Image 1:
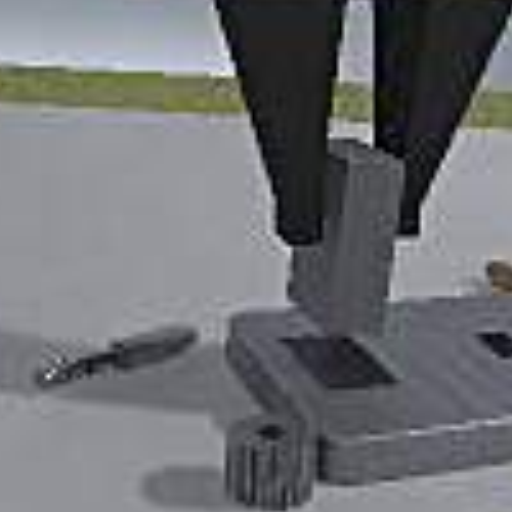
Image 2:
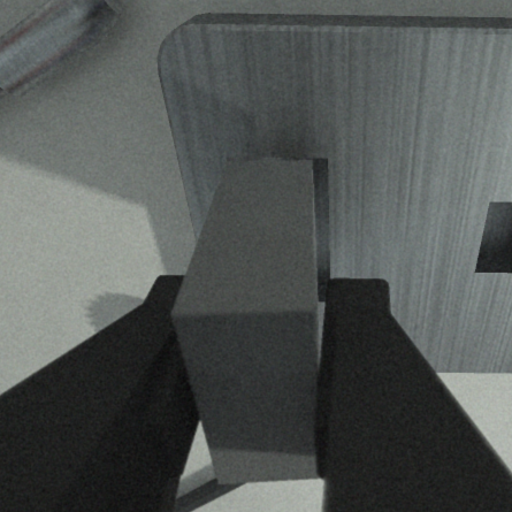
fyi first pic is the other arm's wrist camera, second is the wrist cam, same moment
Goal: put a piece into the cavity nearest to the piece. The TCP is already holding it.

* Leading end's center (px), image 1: (332, 316)
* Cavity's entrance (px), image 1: (337, 360)
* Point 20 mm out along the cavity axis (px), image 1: (342, 296)
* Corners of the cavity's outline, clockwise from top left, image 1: (279, 338), (348, 333), (401, 384), (326, 392)
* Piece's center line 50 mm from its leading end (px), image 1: (353, 150)
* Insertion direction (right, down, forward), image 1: [-0.07, 0.98, 0.16]
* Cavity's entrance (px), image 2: (284, 237)
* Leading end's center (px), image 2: (277, 237)
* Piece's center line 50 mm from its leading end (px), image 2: (259, 408)
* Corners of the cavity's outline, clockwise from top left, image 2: (226, 157), (327, 158), (331, 301), (249, 301)
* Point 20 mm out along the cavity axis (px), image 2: (274, 284)
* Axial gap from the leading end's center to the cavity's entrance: 0.0115 m
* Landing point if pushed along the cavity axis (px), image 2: (282, 213)
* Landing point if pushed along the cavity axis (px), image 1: (330, 352)
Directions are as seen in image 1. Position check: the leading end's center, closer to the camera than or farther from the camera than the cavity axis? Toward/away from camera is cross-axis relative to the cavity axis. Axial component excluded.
Farther
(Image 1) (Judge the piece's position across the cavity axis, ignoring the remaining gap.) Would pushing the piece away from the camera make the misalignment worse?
Yes
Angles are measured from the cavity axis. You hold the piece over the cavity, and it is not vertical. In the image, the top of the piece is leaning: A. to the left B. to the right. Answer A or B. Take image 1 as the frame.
B
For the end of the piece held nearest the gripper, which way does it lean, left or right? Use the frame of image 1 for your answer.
right
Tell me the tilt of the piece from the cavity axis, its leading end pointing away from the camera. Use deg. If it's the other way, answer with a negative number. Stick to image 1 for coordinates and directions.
-3.1
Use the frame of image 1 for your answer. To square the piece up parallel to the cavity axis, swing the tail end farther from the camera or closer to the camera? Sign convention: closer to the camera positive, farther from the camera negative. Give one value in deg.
3.1
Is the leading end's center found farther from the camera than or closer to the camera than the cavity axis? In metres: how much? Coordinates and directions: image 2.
Closer, 0.0064 m
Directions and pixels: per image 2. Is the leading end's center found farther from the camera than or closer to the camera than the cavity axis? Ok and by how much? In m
Closer, 0.0064 m
